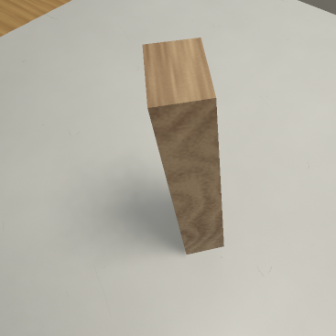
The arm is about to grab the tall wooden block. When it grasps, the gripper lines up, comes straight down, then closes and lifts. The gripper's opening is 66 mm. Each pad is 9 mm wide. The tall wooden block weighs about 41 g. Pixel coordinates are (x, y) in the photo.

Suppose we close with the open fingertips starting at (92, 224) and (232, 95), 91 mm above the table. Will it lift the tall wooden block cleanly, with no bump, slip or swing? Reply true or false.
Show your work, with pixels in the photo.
Way in: clear.
The fingers overlap it by 23 mm from their tips.
They only catch its edge, so the first finger pushes it aside.
Answer: false
